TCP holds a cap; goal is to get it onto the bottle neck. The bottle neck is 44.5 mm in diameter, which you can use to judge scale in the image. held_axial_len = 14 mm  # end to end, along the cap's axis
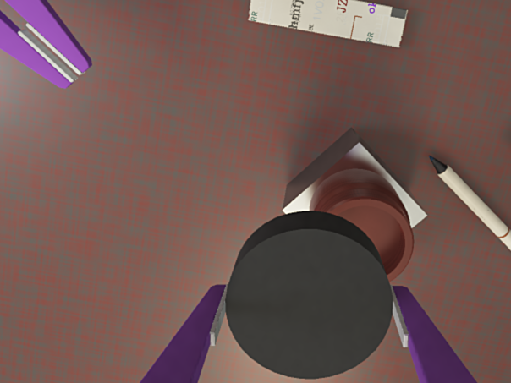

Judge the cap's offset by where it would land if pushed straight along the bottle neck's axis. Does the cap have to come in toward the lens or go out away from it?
out

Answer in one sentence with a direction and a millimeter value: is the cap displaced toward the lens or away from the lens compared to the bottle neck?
It is displaced 13 mm toward the lens.

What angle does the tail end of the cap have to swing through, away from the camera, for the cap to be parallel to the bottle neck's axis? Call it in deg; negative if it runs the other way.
0

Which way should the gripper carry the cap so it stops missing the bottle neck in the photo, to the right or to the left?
It should carry it to the right.

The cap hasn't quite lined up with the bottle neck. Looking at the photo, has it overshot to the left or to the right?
It has overshot to the left.

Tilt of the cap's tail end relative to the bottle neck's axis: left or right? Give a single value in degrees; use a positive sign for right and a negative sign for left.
0

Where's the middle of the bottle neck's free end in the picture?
(363, 245)

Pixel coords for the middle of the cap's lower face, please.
(308, 281)

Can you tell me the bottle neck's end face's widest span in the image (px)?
98

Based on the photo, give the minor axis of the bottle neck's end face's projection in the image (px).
89

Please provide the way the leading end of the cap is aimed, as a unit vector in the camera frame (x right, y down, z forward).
[0.00, -0.20, 0.98]

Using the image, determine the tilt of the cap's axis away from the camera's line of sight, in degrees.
32

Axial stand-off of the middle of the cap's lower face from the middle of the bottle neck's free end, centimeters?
4.4 cm

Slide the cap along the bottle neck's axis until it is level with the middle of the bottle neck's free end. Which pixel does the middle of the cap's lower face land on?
(309, 223)

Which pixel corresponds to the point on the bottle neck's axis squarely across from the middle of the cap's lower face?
(380, 308)
